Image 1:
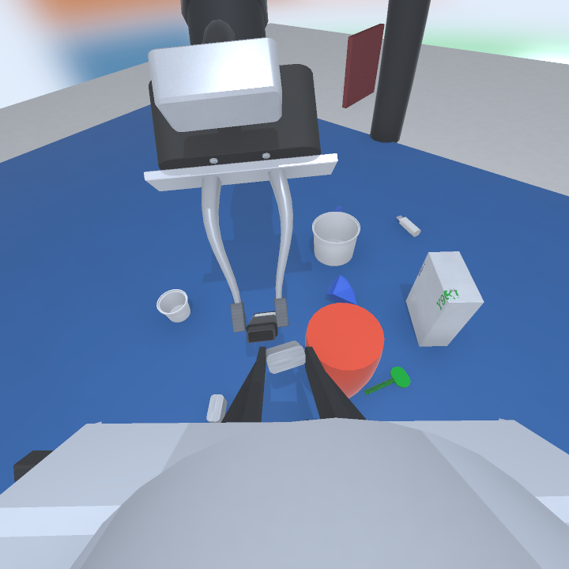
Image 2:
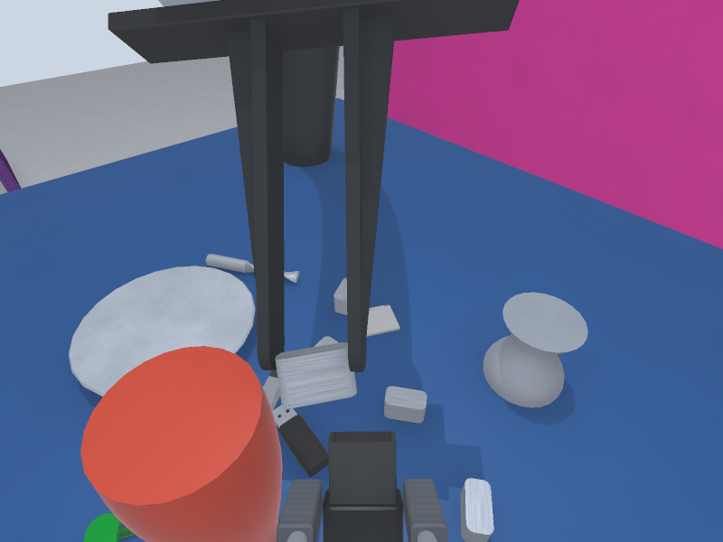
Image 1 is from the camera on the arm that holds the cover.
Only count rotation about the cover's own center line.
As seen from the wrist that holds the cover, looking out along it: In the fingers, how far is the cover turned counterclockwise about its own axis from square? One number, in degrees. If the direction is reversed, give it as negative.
+16

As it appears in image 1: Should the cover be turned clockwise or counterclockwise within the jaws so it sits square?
Clockwise

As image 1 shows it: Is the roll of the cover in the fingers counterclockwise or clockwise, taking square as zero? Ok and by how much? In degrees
Counterclockwise, 16 deg

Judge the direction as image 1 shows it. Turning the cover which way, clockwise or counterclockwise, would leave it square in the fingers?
Clockwise
